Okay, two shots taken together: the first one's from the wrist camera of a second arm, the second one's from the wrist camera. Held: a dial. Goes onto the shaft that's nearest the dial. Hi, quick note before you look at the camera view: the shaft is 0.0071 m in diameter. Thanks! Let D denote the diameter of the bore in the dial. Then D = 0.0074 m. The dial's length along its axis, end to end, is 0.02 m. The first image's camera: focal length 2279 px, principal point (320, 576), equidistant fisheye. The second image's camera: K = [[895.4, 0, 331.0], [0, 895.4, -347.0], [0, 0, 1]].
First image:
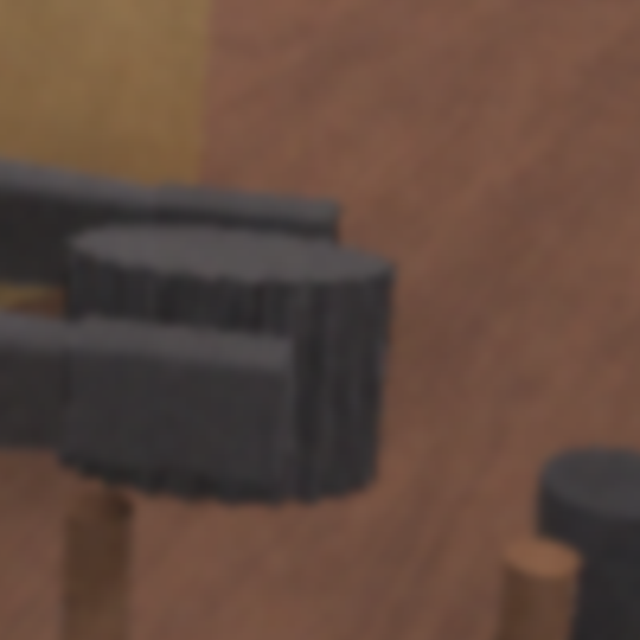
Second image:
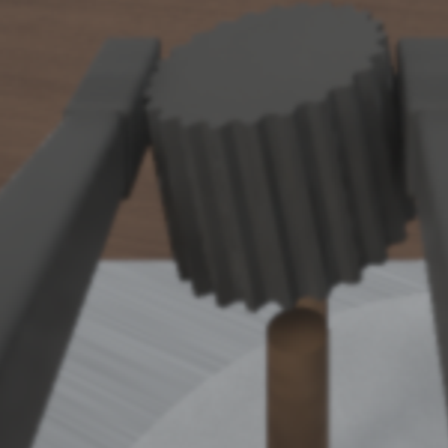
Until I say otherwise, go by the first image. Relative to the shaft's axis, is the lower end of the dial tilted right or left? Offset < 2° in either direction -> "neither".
neither
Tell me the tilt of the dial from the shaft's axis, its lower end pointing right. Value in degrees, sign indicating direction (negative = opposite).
-1.2
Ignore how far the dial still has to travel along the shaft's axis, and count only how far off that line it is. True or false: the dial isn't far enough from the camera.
True
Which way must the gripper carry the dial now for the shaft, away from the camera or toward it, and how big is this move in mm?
Away from the camera, 1 mm.
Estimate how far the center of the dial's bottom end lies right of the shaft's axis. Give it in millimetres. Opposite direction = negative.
11
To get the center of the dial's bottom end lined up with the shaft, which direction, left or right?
left
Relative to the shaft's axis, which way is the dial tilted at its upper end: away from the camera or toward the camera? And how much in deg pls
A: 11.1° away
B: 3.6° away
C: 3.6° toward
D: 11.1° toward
A
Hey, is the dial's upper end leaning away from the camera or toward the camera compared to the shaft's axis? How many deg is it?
away, 11.1°
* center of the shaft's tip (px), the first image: (98, 506)
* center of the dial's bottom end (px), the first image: (214, 463)
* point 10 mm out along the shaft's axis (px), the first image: (102, 411)
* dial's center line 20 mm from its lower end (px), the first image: (231, 255)
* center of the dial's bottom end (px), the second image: (296, 217)
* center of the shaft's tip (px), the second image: (297, 329)
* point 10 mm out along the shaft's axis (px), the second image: (297, 240)
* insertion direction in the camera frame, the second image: [0.00, 1.00, 0.00]
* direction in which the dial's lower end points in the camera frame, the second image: [0.19, 0.98, 0.01]
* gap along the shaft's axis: 6 mm
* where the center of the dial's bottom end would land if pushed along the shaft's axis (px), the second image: (296, 263)
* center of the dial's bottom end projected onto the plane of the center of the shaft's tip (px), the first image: (211, 517)
